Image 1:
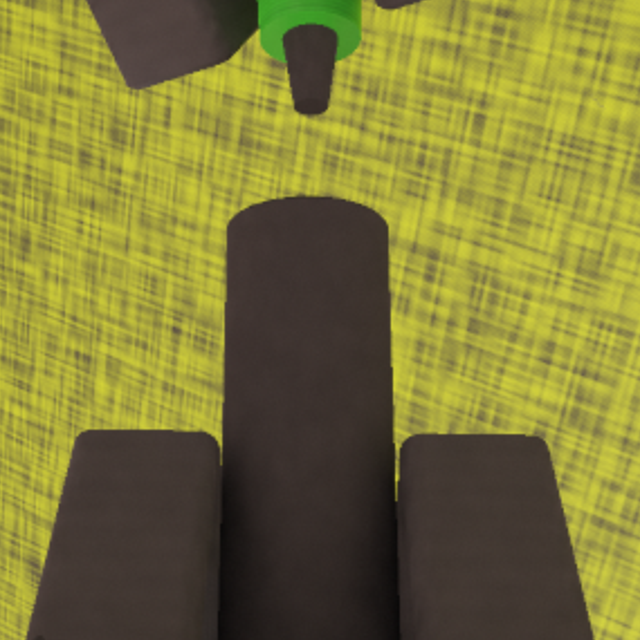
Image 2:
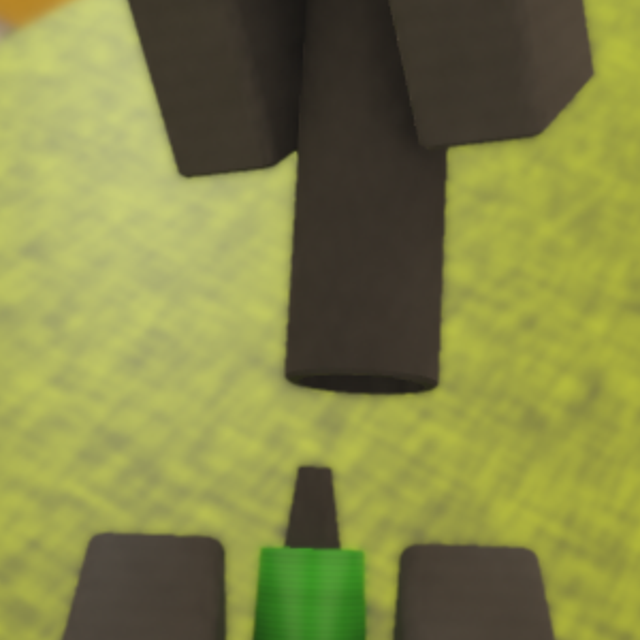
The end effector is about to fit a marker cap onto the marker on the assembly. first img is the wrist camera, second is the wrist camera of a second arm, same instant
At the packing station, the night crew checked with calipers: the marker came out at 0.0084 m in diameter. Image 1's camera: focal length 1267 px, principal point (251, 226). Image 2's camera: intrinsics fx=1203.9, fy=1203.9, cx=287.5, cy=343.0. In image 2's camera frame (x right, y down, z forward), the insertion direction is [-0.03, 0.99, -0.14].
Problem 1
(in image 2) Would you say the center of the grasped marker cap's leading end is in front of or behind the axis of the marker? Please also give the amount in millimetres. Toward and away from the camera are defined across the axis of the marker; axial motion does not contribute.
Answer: 5 mm behind
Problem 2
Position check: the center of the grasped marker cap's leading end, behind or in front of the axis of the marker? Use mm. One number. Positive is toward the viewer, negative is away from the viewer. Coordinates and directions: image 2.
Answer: -5
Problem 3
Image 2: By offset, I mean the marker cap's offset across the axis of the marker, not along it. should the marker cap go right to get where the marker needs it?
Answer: no
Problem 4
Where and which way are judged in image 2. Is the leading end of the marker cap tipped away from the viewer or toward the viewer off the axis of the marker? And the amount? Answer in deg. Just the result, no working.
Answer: 2 degrees toward
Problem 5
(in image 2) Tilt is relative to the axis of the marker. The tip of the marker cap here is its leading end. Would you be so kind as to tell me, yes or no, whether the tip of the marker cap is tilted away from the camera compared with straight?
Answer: No
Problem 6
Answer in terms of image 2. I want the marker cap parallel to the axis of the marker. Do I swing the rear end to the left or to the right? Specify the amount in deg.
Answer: 1 degree left
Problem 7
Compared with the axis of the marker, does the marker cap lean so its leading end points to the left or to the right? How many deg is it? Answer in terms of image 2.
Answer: 1 degree left
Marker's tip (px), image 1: (311, 107)
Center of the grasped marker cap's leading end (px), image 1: (307, 226)
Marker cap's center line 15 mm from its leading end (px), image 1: (308, 423)
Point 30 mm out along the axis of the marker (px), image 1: (316, 524)
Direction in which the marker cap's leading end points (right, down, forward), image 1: [0.01, -0.93, 0.38]
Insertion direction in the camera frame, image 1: [0.01, -0.91, 0.41]
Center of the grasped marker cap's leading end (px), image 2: (361, 384)
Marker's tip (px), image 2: (314, 466)
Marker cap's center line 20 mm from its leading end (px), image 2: (373, 137)
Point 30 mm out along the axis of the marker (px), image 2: (327, 66)
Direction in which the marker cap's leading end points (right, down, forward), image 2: [-0.06, 0.98, -0.18]
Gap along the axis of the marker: 7 mm
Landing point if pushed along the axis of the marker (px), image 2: (358, 471)
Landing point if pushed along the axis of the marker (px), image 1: (306, 148)
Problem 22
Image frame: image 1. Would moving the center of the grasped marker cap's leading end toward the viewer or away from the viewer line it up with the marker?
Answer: Toward
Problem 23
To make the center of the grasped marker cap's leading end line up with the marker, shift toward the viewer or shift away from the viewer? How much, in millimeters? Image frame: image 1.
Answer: 6 mm toward
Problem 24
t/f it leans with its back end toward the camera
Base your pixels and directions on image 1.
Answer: false
